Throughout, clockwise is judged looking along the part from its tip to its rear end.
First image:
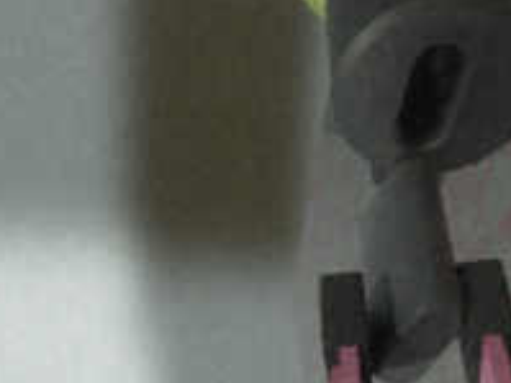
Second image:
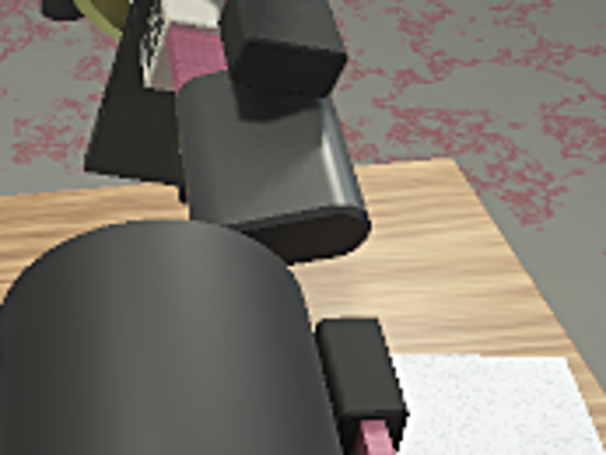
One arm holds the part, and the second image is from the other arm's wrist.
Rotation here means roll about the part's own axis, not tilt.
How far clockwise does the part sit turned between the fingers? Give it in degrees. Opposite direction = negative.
-27
